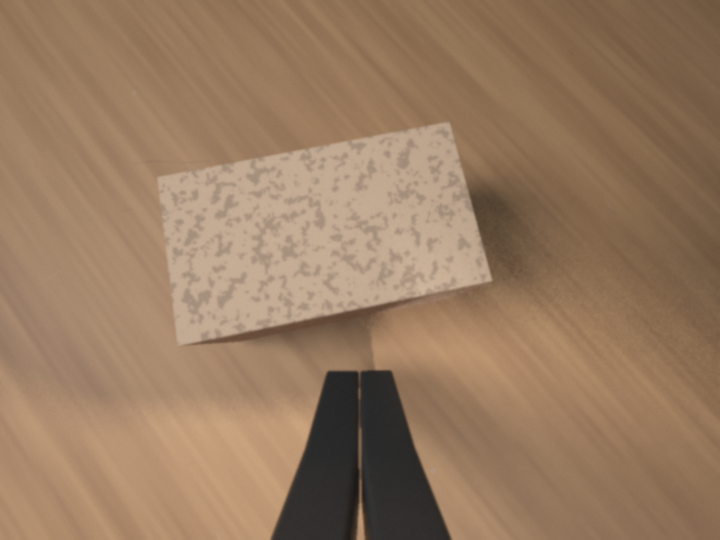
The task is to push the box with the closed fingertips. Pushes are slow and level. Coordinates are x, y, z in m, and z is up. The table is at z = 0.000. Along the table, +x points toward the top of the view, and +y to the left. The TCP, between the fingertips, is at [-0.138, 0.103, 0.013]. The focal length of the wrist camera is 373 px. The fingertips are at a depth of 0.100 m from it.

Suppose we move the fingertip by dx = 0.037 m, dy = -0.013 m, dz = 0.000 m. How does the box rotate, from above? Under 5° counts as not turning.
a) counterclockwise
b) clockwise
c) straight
a
